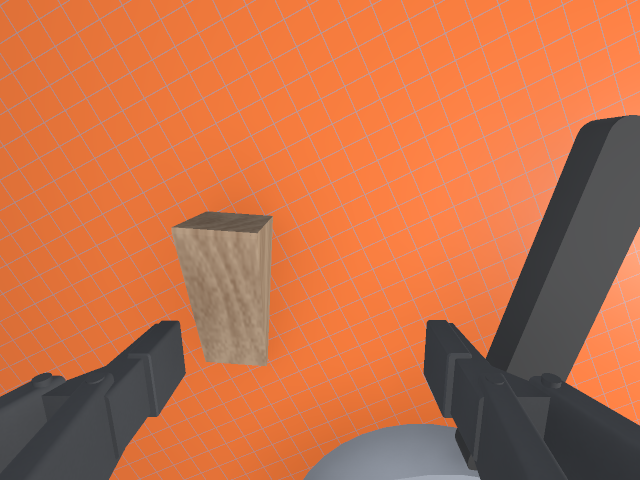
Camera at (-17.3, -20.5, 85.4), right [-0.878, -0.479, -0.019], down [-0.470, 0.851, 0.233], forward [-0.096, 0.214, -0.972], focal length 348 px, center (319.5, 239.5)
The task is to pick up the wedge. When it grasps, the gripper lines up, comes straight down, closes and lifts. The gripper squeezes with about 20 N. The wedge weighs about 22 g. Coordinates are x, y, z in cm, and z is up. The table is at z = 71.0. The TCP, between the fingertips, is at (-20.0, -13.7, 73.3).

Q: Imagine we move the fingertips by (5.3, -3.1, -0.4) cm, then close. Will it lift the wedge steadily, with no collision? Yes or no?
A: Yes
